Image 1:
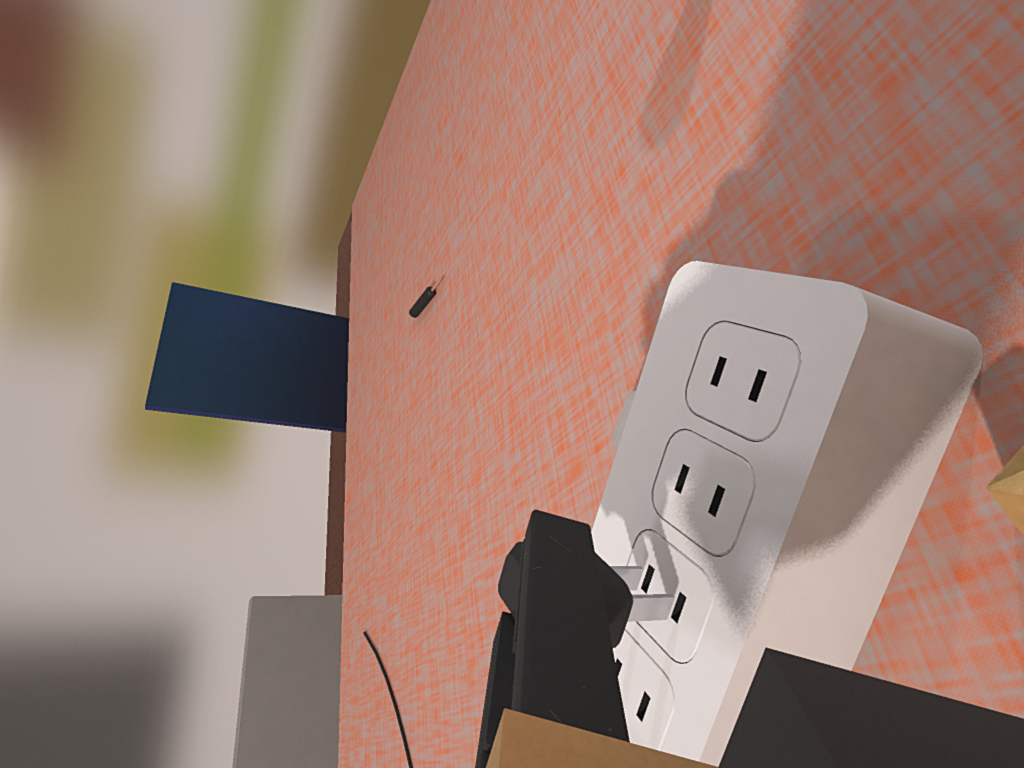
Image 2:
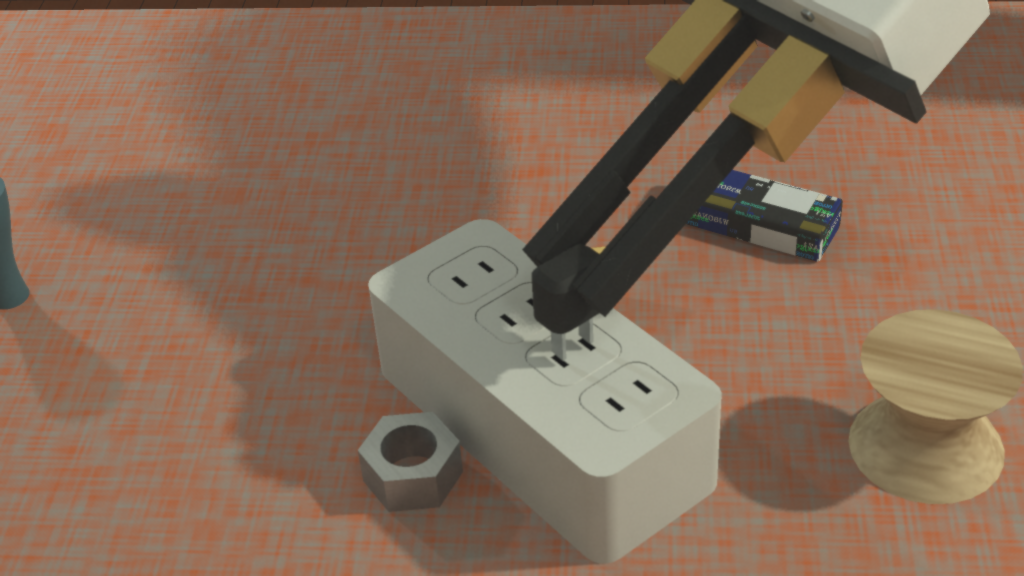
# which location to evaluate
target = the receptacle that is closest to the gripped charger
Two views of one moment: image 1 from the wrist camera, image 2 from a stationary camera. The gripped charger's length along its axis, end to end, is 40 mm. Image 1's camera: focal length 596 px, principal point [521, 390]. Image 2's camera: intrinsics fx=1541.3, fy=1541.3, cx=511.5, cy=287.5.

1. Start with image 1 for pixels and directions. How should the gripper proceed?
It's lined up and straight, so guide it straight in.

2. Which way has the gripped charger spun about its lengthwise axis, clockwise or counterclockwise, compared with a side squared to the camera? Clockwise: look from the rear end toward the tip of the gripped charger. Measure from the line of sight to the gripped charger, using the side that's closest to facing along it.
clockwise

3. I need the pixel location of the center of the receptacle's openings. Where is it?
[662, 592]

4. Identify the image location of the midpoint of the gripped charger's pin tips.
[654, 592]

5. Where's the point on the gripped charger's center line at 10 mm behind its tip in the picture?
[623, 592]

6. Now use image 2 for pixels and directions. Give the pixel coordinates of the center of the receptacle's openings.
[573, 352]

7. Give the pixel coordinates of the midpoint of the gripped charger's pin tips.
[572, 347]

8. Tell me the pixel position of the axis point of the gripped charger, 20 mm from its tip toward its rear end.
[571, 305]

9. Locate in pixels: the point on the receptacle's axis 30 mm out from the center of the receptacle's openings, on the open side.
[570, 289]

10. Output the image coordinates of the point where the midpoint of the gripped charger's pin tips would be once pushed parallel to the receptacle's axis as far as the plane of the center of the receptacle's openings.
[572, 352]

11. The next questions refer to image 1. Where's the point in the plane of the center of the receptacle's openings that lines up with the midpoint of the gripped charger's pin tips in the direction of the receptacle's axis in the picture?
[662, 591]
